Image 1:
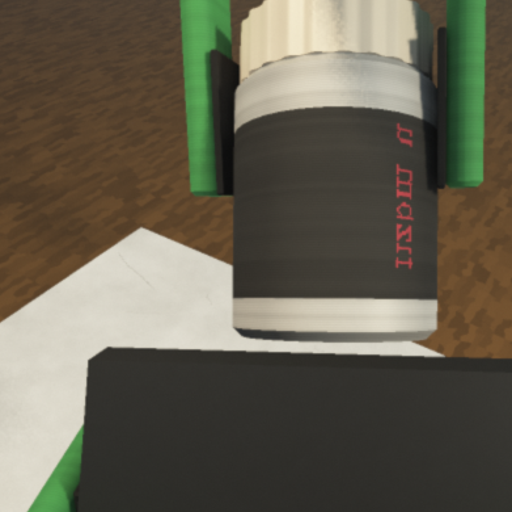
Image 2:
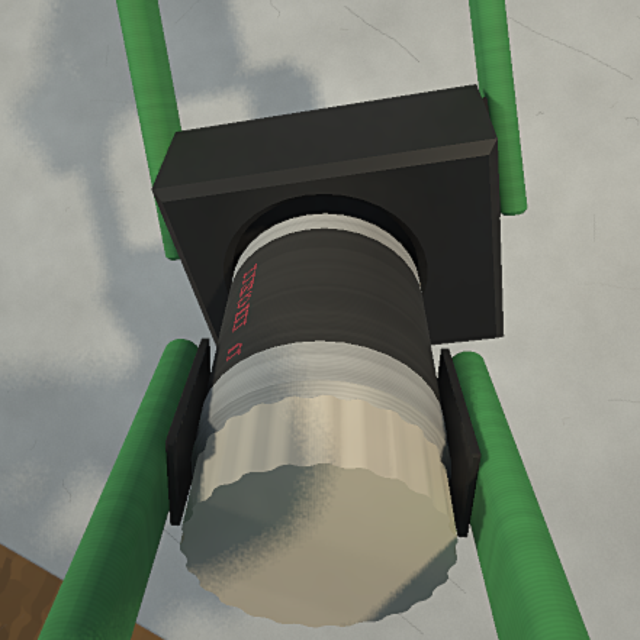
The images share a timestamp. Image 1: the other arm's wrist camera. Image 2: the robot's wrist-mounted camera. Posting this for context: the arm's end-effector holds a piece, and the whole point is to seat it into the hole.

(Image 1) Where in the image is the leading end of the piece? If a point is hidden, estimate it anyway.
(333, 336)
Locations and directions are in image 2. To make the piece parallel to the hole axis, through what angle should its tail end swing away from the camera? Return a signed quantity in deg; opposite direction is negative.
+5
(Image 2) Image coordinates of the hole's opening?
(325, 278)
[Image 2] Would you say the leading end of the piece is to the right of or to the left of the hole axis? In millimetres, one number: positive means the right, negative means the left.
0
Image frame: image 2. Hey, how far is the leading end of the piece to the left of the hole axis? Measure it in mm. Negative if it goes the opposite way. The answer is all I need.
0
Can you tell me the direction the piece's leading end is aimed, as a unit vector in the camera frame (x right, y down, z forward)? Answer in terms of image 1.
[-0.01, 1.00, -0.02]
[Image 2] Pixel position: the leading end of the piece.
(326, 289)
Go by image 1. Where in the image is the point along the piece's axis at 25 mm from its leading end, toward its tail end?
(334, 219)
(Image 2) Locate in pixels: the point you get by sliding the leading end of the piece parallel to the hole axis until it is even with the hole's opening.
(326, 278)
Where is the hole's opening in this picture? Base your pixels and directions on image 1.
(334, 354)
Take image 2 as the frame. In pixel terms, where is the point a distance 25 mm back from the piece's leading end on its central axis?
(323, 365)
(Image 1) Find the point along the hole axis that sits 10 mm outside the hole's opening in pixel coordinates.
(335, 307)
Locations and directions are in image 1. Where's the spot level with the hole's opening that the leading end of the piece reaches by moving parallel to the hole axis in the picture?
(333, 354)
